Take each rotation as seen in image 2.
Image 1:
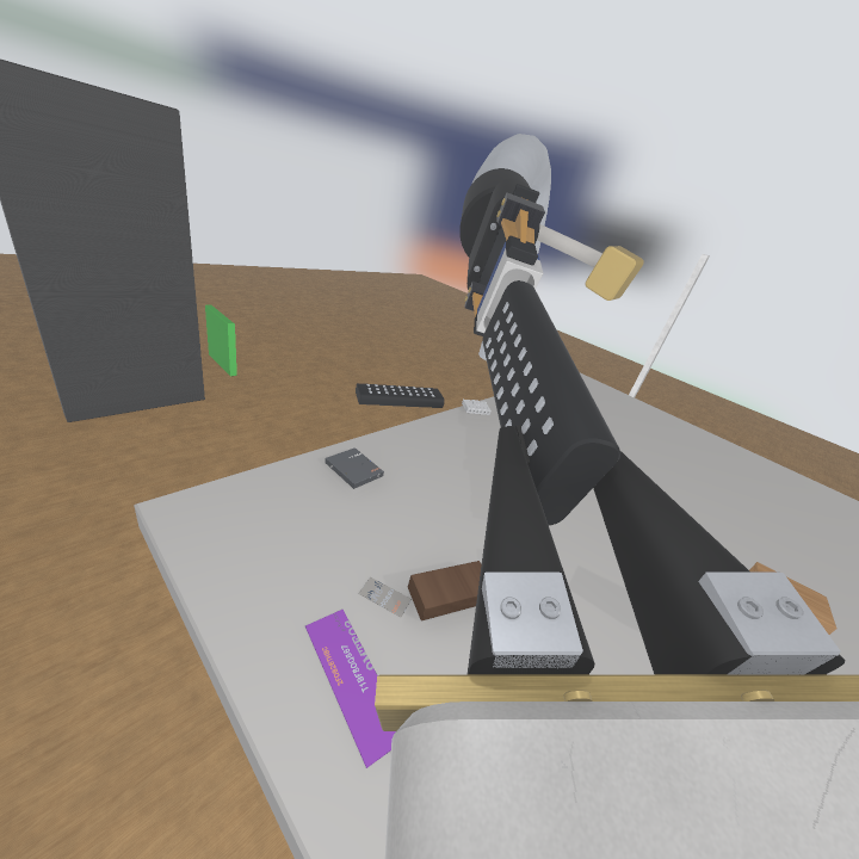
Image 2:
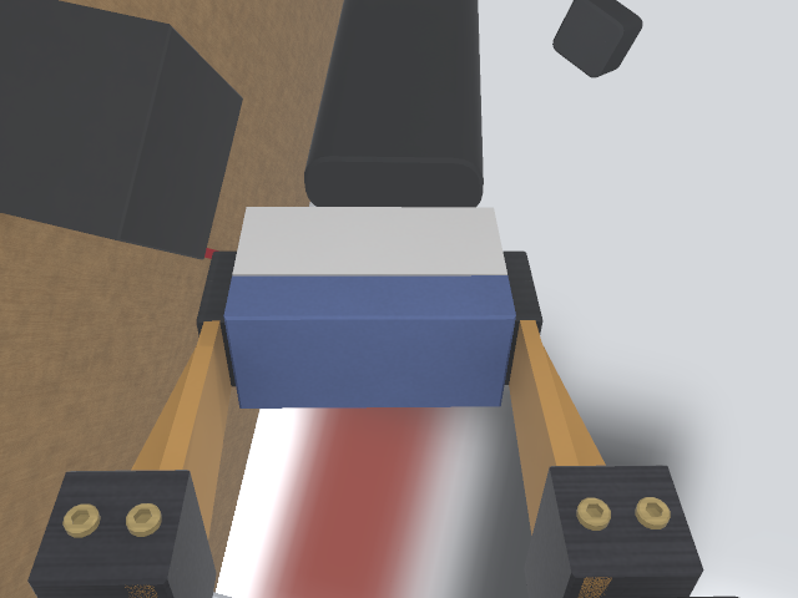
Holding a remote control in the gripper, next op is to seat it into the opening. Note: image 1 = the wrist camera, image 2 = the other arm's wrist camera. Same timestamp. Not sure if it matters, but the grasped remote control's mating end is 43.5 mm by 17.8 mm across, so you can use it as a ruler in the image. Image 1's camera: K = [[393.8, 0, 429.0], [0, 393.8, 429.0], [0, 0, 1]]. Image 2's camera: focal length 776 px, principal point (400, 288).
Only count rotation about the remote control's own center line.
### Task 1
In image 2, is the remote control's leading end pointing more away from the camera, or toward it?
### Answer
toward
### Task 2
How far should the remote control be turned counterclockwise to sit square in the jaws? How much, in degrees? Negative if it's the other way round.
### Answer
-19
